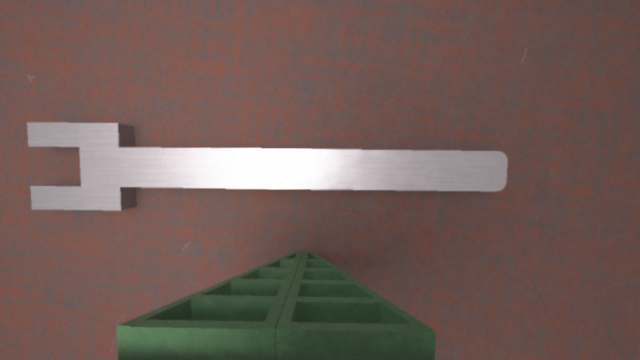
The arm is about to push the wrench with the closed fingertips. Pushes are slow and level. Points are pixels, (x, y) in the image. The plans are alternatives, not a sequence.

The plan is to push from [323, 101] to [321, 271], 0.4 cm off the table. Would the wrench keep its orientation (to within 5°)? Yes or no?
No

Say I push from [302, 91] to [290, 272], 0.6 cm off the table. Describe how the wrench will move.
It slides, and turns clockwise by about 35° (seen from above).

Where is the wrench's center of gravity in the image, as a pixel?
[246, 168]

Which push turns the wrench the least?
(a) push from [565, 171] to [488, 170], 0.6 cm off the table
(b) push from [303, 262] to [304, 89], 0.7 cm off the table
(a)

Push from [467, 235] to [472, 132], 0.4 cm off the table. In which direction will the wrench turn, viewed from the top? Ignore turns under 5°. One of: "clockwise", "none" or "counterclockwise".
counterclockwise

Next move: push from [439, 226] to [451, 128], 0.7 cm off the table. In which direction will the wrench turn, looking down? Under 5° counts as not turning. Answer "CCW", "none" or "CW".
CCW
